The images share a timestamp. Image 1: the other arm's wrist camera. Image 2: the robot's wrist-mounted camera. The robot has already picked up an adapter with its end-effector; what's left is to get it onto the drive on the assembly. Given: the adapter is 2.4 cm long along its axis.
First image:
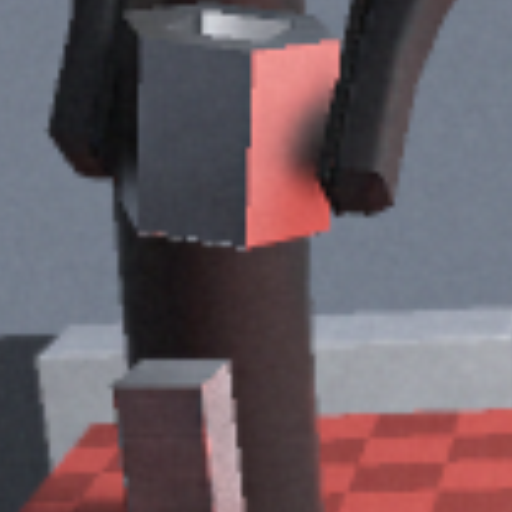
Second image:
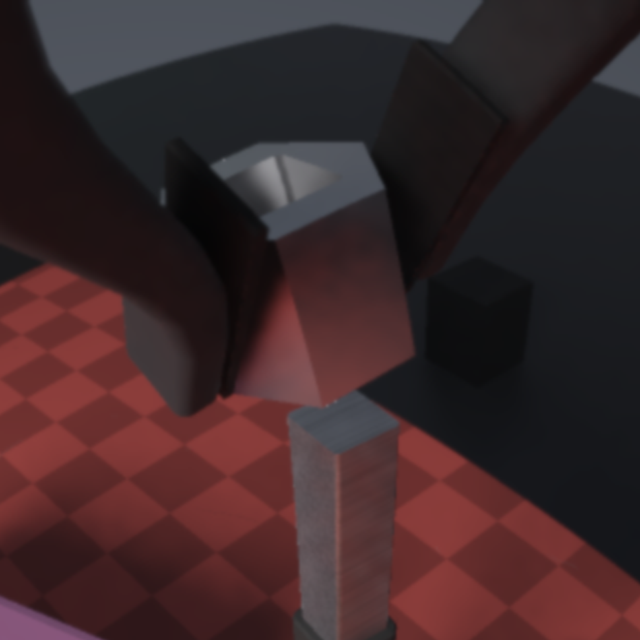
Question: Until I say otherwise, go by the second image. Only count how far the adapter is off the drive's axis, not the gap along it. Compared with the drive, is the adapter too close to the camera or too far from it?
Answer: Too close
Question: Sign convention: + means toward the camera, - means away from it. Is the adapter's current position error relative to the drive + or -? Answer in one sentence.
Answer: The error is +.
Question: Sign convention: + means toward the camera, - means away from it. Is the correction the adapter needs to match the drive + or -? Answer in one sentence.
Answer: The correction is -.
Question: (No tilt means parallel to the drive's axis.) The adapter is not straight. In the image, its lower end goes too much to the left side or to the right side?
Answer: right
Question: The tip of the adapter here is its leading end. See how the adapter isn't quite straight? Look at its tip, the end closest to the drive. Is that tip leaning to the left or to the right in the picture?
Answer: Right
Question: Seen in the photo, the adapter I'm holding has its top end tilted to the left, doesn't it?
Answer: Yes
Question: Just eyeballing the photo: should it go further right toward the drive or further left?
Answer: It should go further right.
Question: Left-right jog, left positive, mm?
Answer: -4 mm
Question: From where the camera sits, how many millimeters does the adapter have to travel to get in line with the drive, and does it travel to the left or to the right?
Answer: 4 mm, to the right
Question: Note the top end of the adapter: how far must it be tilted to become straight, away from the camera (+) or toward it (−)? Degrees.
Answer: 3°
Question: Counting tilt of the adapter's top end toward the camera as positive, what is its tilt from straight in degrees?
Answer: 3°
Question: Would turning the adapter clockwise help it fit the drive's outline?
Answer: No.
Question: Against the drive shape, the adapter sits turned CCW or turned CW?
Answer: CW
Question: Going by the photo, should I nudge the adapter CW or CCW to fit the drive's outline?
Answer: Nudge it 2° CCW.
